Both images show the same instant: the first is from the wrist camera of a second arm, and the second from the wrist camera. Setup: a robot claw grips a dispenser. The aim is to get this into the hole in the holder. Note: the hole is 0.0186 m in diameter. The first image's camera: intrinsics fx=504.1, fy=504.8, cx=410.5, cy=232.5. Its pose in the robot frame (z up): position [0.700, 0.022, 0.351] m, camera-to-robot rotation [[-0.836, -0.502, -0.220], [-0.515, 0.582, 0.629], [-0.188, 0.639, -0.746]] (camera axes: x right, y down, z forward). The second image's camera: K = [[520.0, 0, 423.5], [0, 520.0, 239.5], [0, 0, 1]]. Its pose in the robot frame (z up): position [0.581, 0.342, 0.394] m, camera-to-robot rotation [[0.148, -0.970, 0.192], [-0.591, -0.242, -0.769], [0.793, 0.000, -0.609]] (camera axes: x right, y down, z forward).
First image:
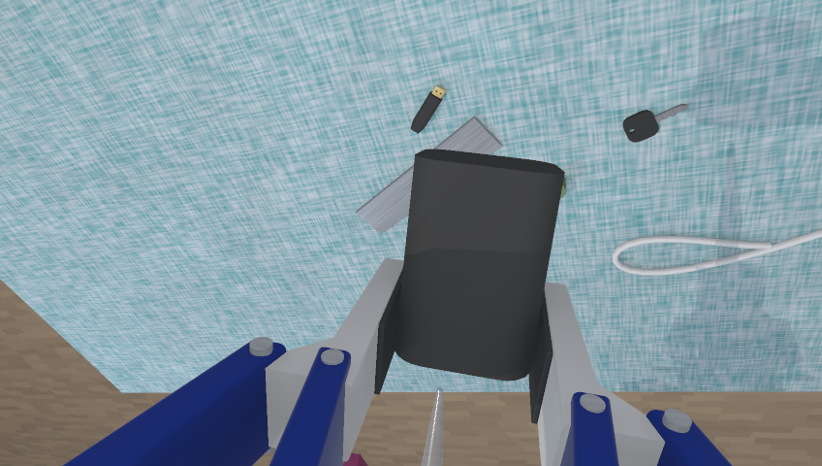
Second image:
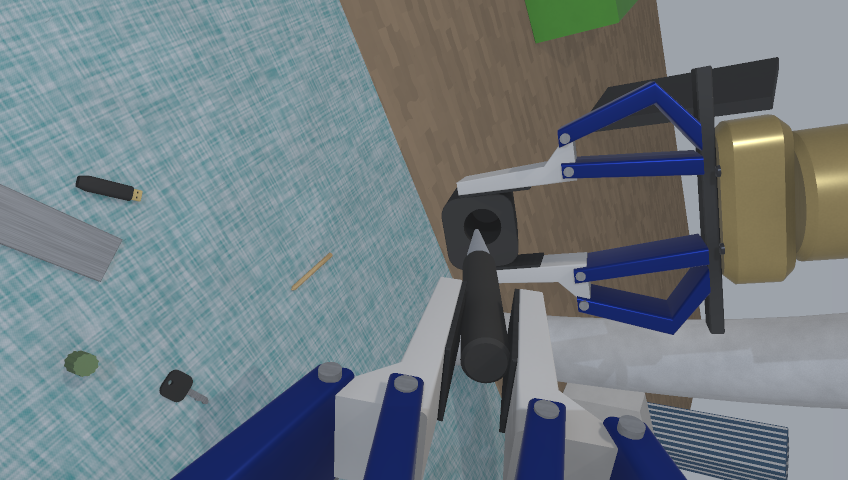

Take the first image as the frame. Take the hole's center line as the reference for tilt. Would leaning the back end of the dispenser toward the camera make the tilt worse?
Yes
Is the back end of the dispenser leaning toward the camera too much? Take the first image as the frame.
Yes
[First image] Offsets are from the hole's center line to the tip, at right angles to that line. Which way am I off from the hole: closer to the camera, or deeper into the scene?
Deeper into the scene.
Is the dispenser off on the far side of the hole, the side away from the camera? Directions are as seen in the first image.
Yes
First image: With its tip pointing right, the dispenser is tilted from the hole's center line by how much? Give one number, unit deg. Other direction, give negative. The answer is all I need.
-1
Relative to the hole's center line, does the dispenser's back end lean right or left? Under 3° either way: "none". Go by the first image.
none
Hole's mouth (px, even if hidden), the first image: (453, 344)
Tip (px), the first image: (440, 389)
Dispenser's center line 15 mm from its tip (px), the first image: (435, 434)
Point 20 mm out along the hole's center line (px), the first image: (445, 405)
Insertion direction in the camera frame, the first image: [0.10, -0.96, -0.24]
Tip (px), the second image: (476, 231)
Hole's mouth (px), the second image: (482, 227)
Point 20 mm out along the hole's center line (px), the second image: (480, 237)
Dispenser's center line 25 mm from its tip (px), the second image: (477, 245)
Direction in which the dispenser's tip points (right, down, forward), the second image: [0.08, -0.27, 0.96]
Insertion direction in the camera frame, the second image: [0.16, -0.25, 0.95]
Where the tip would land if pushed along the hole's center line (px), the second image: (478, 223)
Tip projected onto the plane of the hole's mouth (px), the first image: (446, 341)
